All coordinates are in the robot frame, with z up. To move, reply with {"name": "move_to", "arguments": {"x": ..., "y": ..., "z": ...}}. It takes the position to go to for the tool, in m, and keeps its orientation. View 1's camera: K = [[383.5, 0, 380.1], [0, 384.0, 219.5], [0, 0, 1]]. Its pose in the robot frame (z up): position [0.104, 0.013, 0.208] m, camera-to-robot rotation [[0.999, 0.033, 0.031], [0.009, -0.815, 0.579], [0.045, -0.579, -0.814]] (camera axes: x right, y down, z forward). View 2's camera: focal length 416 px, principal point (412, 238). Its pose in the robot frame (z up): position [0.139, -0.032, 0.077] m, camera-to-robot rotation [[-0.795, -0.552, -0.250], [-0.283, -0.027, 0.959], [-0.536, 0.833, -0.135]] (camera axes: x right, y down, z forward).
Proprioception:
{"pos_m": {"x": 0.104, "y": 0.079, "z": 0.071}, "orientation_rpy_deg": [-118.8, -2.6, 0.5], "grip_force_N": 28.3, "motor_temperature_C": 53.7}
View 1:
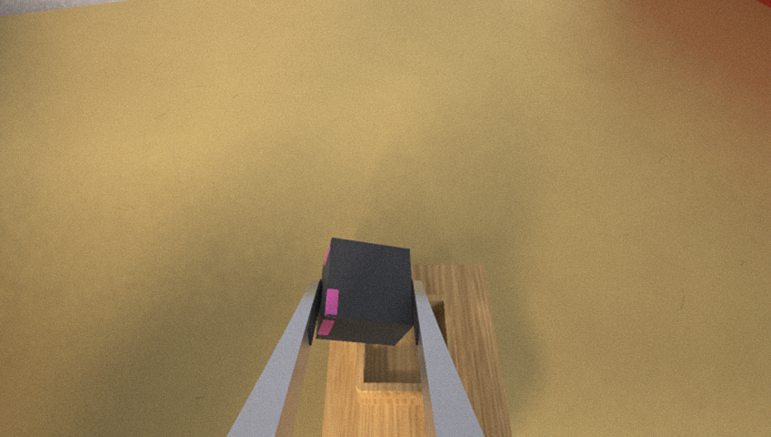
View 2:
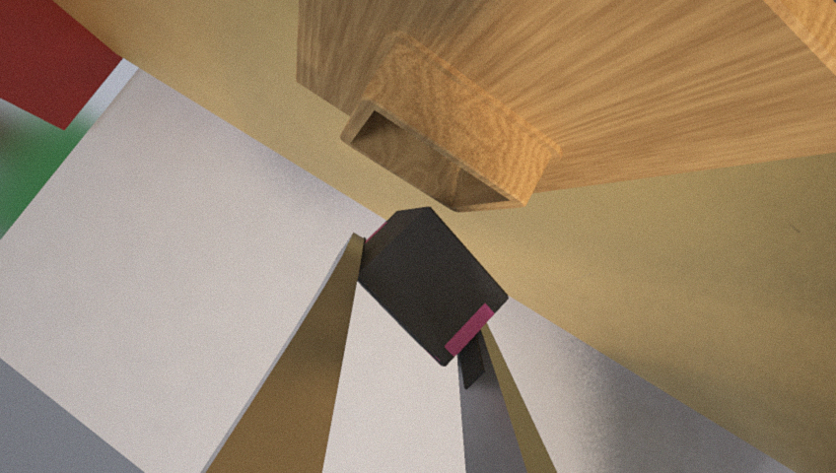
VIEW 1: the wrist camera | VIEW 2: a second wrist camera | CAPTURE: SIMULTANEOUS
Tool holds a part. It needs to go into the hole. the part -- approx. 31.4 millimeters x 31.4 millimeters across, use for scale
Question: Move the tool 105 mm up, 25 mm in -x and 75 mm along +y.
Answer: {"name": "move_to", "arguments": {"x": 0.079, "y": 0.154, "z": 0.176}}
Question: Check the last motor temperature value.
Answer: 53.7 C
